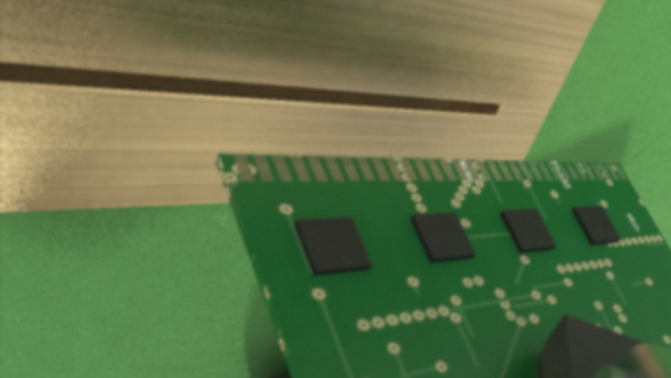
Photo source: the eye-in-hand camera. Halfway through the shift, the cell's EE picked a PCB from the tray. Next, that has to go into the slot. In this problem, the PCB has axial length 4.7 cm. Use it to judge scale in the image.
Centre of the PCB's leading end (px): [466, 162]
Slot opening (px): [296, 95]
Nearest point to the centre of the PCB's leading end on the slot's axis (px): [332, 150]

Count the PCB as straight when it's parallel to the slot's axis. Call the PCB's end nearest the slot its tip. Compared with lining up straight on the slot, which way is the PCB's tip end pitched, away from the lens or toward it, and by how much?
Toward the lens, 7°

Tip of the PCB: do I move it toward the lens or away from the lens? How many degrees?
Away from the lens, 7°

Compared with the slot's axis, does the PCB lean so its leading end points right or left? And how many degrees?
Right, 9 deg

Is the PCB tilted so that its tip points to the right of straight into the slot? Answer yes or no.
yes

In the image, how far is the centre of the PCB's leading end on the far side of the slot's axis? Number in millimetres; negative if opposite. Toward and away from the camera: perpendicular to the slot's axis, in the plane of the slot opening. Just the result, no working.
15.5

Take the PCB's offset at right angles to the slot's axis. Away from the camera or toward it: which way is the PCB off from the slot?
away

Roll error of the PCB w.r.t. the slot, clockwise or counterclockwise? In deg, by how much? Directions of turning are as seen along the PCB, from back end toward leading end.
0 deg
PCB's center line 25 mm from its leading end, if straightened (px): [562, 285]
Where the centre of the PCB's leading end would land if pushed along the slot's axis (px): [430, 115]
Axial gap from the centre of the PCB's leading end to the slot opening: 11.1 mm
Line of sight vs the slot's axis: 40 deg
